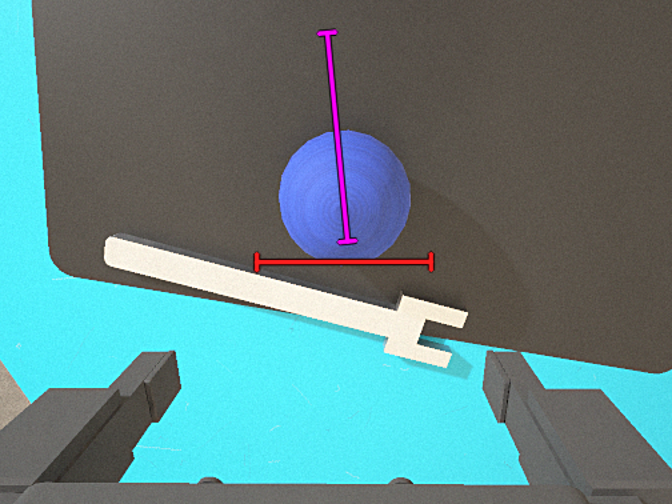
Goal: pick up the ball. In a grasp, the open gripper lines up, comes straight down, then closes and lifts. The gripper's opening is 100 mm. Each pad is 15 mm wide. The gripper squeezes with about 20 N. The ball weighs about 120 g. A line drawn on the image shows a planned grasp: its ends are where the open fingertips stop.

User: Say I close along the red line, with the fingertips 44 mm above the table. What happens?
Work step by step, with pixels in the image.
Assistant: Open fingertips: [256, 262] and [431, 261]
Way in: clear.
The fingers overlap it by 17 mm from their tips.
They only catch its edge, so the first finger pushes it aside.
Answer: A finger catches its edge, and pushes it aside.
